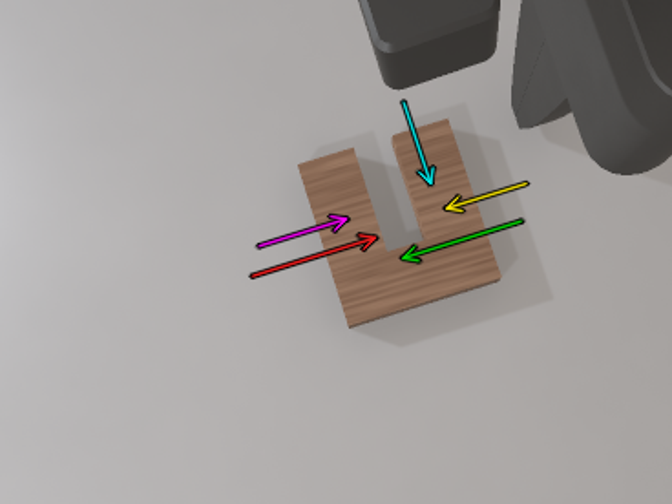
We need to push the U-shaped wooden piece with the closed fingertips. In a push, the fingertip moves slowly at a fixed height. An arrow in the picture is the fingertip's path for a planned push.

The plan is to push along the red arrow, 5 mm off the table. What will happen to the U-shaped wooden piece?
It slides along with almost no turn.
